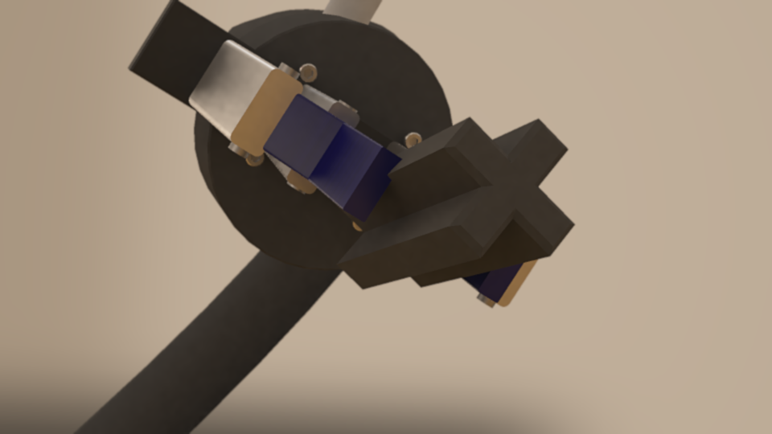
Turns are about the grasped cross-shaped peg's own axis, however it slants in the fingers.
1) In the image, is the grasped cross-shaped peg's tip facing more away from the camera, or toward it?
Toward

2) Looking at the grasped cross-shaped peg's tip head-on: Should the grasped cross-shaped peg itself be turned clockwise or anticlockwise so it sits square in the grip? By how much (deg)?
Anticlockwise, 16 degrees

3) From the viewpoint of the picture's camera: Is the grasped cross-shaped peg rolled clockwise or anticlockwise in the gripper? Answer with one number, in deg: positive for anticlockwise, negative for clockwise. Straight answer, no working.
-16
